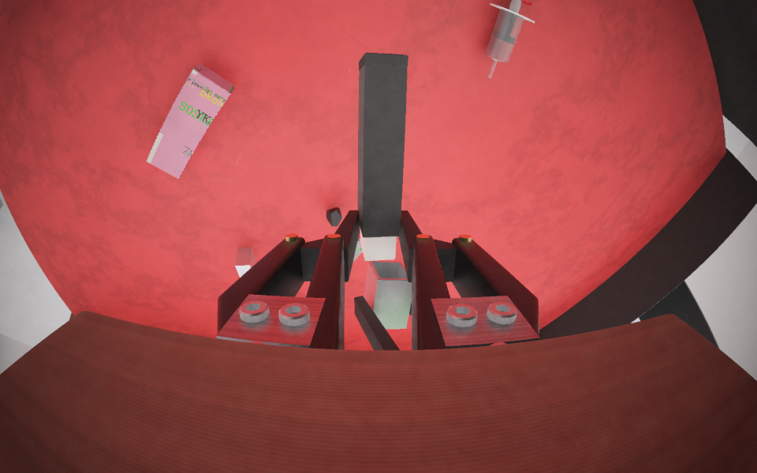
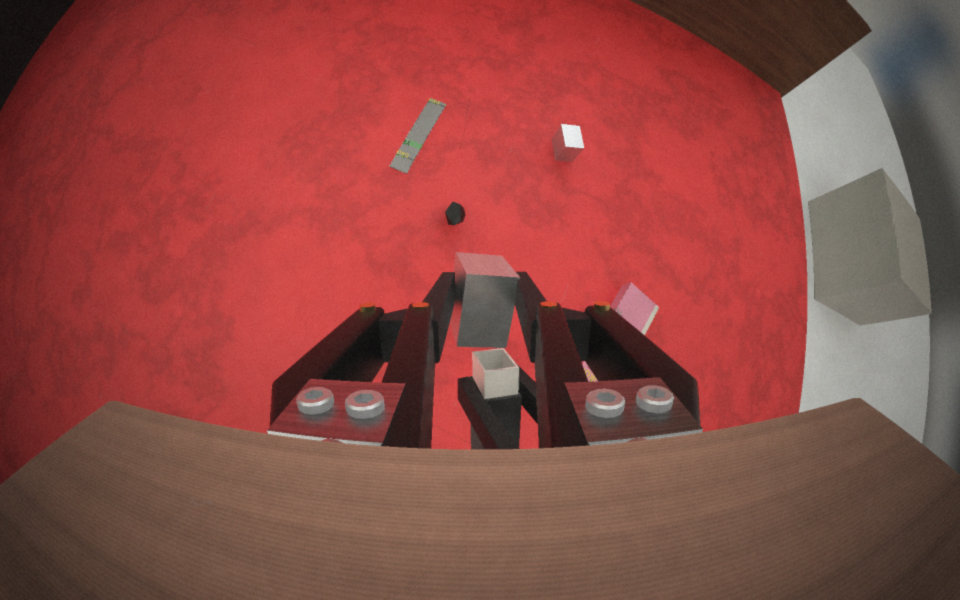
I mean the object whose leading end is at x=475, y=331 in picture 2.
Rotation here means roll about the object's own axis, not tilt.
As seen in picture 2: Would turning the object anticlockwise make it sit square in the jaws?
No

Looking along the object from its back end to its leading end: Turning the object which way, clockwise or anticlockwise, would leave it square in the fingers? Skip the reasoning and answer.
Clockwise

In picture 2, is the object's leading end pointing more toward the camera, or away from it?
Away

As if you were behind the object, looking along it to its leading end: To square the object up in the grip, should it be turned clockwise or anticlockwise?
Clockwise
